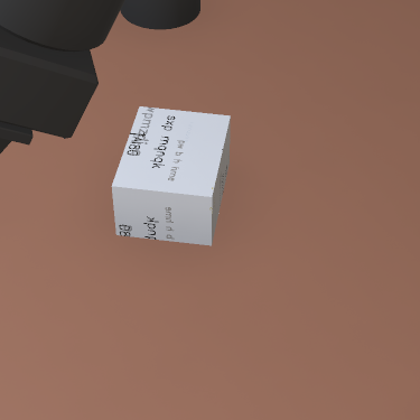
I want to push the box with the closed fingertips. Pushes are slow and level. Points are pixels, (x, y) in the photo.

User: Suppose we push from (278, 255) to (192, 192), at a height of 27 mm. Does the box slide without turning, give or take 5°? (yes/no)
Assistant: no
